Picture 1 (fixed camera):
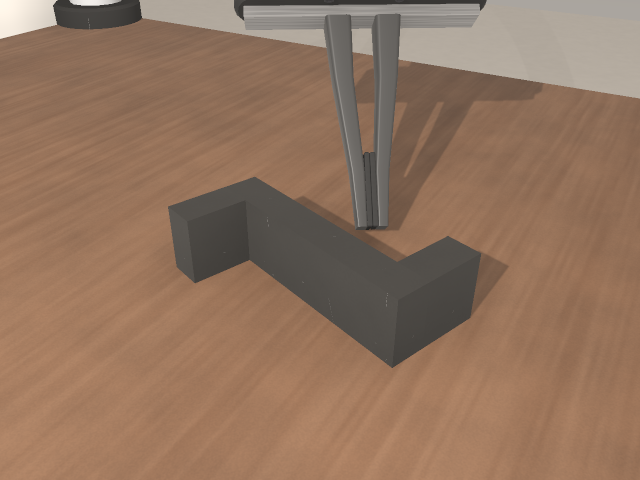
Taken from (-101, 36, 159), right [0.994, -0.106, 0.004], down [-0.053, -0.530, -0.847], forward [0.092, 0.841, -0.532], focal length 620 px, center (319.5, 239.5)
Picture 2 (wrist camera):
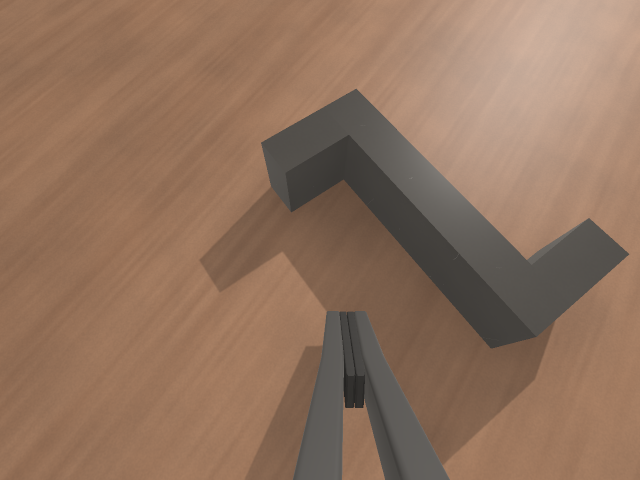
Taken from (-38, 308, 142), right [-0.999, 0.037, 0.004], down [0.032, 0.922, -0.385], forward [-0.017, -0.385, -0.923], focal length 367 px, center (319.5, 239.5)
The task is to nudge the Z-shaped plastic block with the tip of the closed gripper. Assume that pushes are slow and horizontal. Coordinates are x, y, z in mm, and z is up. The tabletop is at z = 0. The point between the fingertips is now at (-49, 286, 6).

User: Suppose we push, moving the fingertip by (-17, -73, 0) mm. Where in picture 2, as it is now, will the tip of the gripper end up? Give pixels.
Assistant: (374, 156)

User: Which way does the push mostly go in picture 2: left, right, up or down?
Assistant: up

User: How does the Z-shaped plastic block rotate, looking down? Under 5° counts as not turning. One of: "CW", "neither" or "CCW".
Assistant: CW
